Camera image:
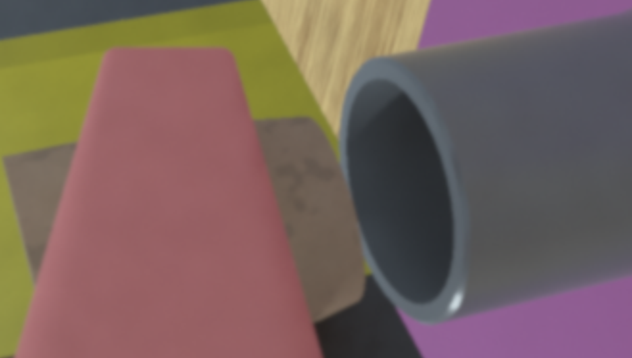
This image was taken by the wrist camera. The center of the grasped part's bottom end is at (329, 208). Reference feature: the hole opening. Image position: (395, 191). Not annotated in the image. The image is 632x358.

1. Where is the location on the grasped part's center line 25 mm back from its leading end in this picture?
(41, 285)
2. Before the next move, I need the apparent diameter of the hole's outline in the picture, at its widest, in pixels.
231 px
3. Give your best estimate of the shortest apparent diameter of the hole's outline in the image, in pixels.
97 px
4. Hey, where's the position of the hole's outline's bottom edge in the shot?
(421, 304)
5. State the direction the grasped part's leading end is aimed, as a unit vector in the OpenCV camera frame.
[0.96, -0.24, 0.13]
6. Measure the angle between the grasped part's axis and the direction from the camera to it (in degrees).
76.3°
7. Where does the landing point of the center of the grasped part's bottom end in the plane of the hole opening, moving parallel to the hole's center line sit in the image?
(435, 185)
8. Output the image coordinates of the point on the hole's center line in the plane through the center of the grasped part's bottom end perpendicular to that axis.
(295, 212)
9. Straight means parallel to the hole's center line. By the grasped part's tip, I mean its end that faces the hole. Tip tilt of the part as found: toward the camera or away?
As found, the tip is tilted 8.0° toward the camera.
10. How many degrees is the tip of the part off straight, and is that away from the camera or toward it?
8.0°, toward the camera
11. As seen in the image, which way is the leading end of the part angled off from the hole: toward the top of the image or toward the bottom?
top
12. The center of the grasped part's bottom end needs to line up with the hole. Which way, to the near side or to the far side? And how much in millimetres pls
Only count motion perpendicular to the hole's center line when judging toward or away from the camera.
Far side, 8.1 mm
